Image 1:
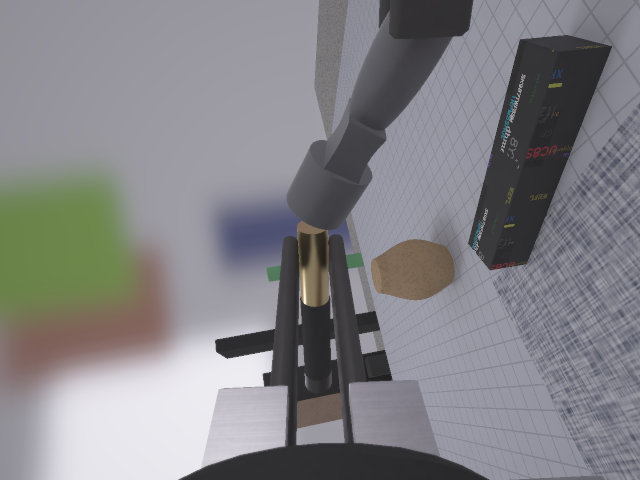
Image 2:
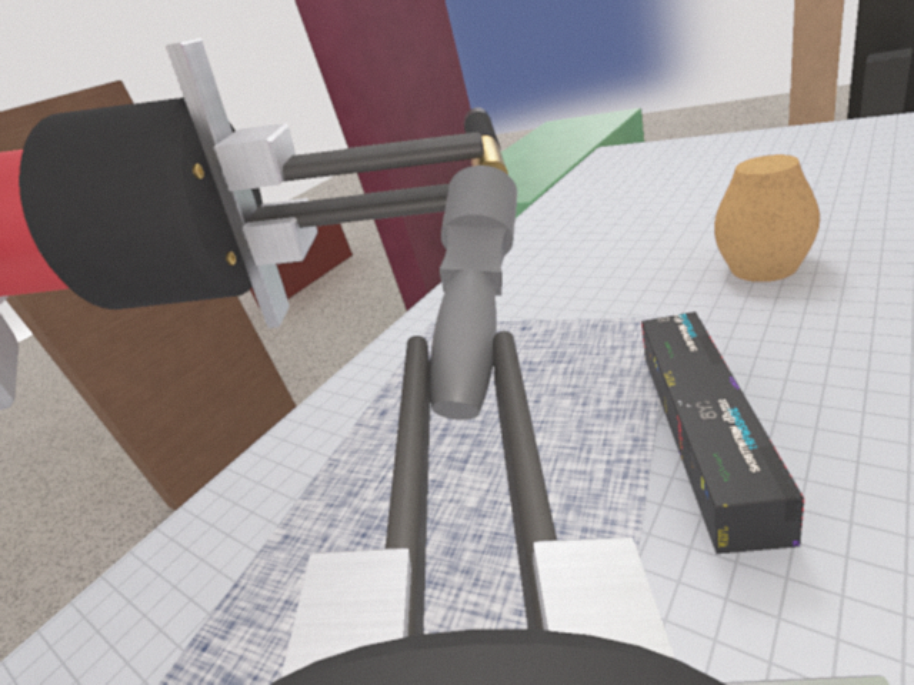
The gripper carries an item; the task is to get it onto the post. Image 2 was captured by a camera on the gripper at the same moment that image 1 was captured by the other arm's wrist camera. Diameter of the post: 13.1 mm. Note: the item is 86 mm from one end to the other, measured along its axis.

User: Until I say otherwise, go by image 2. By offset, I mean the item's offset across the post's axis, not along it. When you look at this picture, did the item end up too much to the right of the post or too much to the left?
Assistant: left

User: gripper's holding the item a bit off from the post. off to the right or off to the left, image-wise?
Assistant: to the left

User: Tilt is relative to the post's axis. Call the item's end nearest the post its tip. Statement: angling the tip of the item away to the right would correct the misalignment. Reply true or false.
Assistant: false

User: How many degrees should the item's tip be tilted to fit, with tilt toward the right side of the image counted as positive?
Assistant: -14°

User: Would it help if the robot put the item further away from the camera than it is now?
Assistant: No

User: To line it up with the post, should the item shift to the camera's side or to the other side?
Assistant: the camera's side

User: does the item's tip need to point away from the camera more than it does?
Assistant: yes

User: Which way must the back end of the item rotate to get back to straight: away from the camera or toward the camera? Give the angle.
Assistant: Toward the camera, 25°
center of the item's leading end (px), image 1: (315, 207)
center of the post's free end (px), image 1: (312, 226)
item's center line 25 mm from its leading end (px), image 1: (344, 156)
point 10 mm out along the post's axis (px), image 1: (311, 204)
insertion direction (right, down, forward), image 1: [0.02, 0.85, 0.53]
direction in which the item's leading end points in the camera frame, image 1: [-0.42, 0.67, 0.62]
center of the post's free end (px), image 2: (491, 177)
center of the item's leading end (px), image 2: (483, 191)
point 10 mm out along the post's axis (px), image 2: (493, 185)
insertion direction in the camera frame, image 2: [-0.02, -0.55, 0.83]
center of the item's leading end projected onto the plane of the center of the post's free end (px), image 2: (481, 182)
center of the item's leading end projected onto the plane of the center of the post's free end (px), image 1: (316, 230)

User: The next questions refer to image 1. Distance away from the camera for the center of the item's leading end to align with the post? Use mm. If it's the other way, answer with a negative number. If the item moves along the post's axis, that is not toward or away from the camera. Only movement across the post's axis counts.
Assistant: 4.0

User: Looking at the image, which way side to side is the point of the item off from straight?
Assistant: Left
